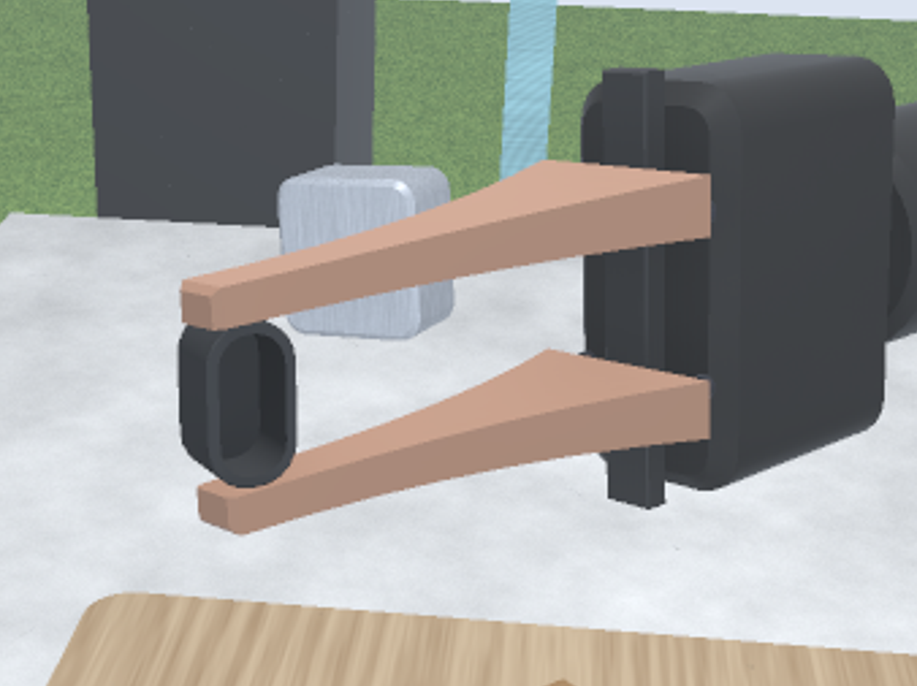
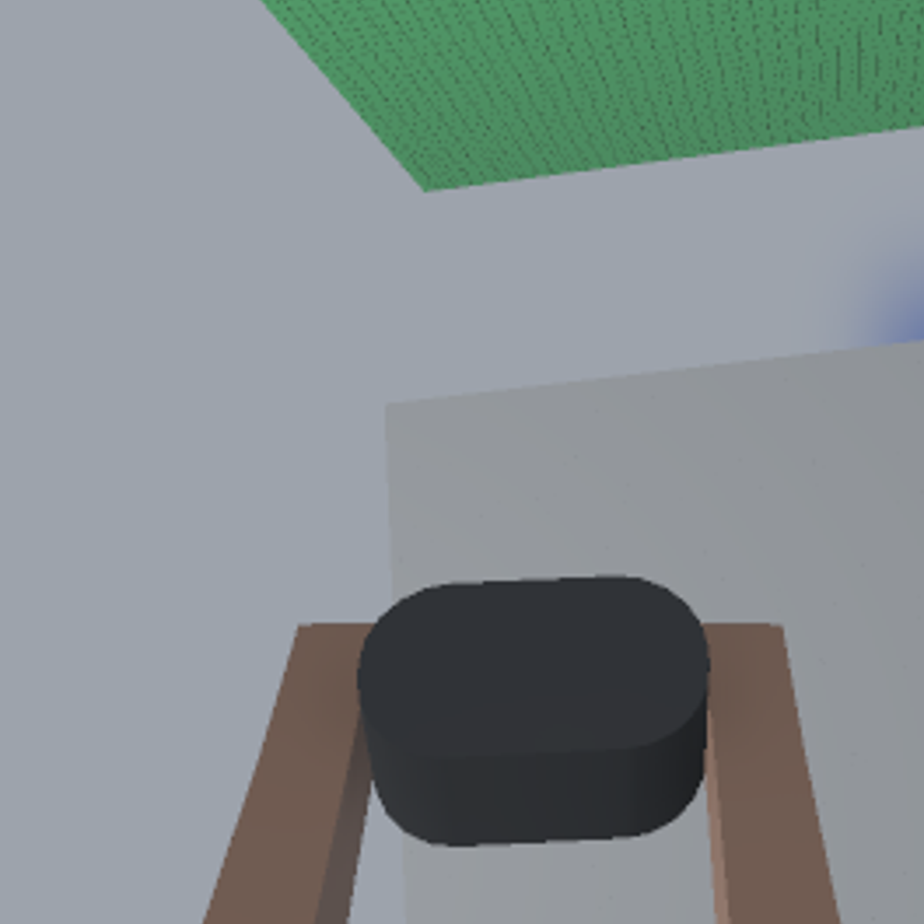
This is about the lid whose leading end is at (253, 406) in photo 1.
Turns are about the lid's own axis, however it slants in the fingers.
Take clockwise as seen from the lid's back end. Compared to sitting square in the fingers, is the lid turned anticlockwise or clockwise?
anticlockwise
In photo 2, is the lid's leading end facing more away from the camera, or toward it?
away
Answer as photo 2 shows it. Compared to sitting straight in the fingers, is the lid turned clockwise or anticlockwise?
anticlockwise
